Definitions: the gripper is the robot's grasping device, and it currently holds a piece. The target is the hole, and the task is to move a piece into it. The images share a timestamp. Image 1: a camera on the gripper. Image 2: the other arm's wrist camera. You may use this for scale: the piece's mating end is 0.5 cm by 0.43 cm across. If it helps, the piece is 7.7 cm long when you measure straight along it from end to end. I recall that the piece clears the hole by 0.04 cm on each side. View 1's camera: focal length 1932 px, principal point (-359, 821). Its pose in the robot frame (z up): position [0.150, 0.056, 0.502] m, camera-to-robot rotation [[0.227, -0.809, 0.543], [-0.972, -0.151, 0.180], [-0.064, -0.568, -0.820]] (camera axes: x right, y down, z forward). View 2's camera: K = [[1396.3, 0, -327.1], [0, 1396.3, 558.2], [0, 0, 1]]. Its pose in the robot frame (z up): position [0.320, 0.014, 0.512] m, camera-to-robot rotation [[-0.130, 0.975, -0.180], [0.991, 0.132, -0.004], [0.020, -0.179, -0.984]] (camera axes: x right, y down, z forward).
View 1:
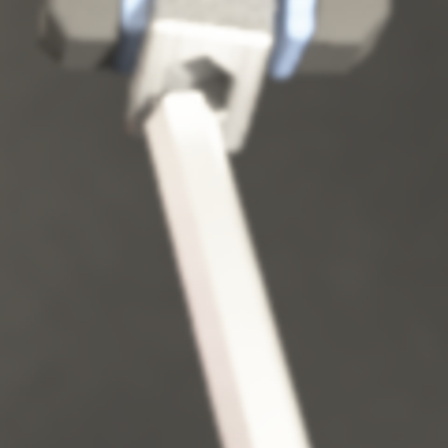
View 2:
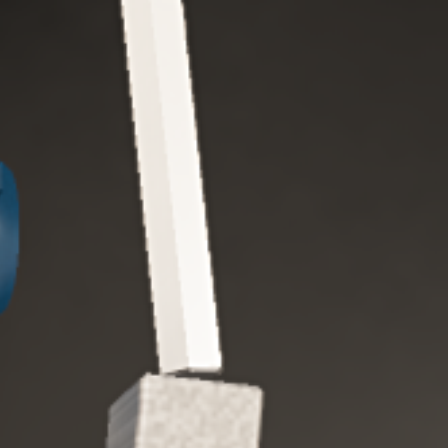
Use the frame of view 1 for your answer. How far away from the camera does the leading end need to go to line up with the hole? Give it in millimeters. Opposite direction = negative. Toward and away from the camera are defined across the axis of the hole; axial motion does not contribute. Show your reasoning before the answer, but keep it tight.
View 1: leading end at (179, 118), hole at (196, 91)
View 2: leading end at (191, 377), hole at (184, 395)
Let g be the gap along the axis, d the offset away from view 1's camera, and s the offset to the right in view 1
s ≈ -1.0 mm
In view 1 it looks 2.0 mm out along the axis: 0.51 g + 0.86 d + 0.01 s = 2.0
In view 2 it looks 1.4 mm out along the axis: 0.96 g - 0.24 d + 0.1 s = 1.4
Solving: g = 1.9 mm, d = 1.2 mm
Final answer: -1.2
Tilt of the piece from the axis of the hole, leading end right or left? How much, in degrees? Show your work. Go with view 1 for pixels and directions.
Leading end at (179, 118)
30 mm back along its center line: (244, 365)
If it were straight, that would be at (149, 369)
The difference has a component of 93.6 px right
At about 15.58 px/mm, that's 93.6 / 15.58 = 6.0 mm
Its rear end leans asin(6.0 / 30) = 12° that way, so its leading end points left
Final answer: 12° left
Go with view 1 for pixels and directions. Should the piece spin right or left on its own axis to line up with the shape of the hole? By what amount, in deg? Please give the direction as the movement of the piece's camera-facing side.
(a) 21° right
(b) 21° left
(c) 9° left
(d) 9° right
b
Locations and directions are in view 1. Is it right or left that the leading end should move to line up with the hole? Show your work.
Leading end at (179, 118), hole at (196, 91)
Gap along the axis ≈ 1.9 mm
Pushed straight in, it lands at (180, 105)
Its miss has a component of 13.6 px left
Scale that way ≈ 13.55 px/mm
Offset = 13.6 / 13.55 = 1.0 mm
Final answer: right
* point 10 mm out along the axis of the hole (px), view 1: (187, 166)
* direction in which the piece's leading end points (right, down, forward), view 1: [0.03, -0.77, 0.63]
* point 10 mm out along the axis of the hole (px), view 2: (195, 268)
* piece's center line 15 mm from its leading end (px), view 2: (171, 188)
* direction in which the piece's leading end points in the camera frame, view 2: [0.07, 0.99, -0.10]
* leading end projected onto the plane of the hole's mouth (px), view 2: (189, 400)
